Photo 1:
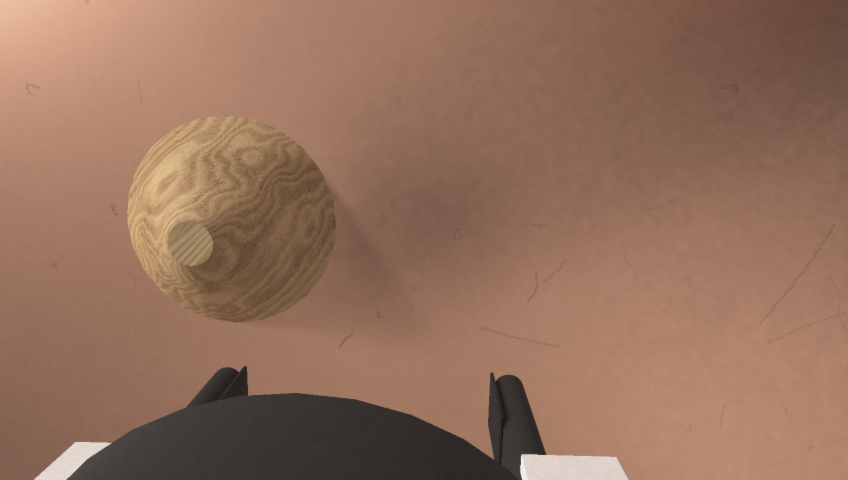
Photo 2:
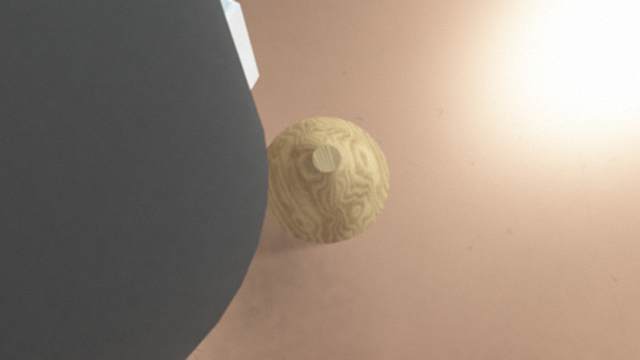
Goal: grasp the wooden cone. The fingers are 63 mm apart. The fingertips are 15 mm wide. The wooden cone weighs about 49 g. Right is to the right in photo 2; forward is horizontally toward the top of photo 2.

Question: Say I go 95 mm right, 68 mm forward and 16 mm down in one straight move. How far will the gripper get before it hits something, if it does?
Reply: All the way
